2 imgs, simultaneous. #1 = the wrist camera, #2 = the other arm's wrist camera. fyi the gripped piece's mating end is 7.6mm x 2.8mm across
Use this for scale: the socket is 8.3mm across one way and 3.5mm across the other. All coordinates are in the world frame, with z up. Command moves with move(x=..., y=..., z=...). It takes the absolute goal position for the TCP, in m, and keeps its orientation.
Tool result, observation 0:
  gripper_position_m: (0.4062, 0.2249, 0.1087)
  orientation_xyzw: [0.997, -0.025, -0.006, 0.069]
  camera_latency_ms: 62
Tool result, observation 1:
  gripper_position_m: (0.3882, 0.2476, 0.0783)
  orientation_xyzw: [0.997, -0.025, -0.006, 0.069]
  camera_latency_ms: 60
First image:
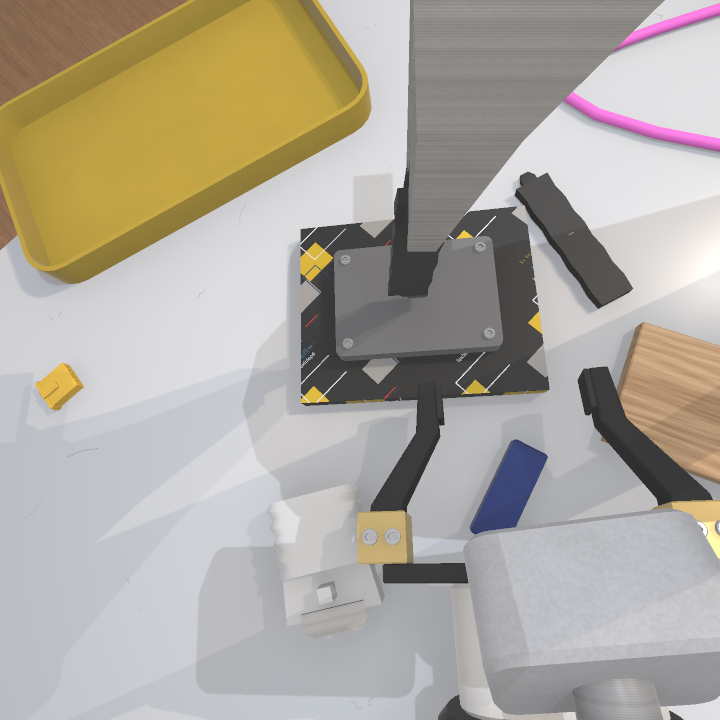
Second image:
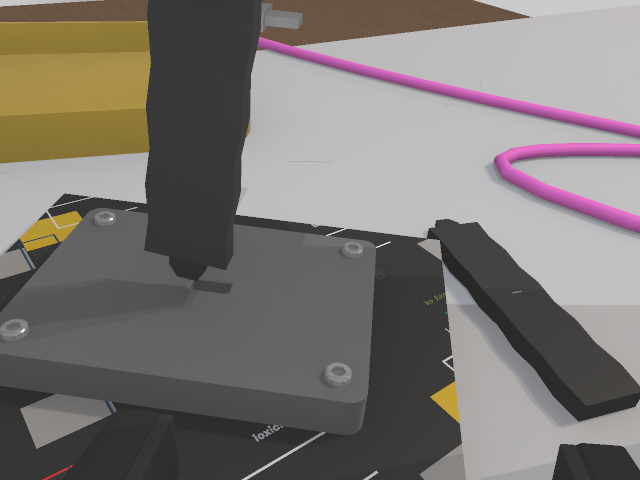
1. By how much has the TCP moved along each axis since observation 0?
(-0.0180, 0.0227, -0.0304)
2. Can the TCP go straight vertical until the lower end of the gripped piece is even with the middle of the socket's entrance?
move(x=0.3882, y=0.2476, z=0.0756)
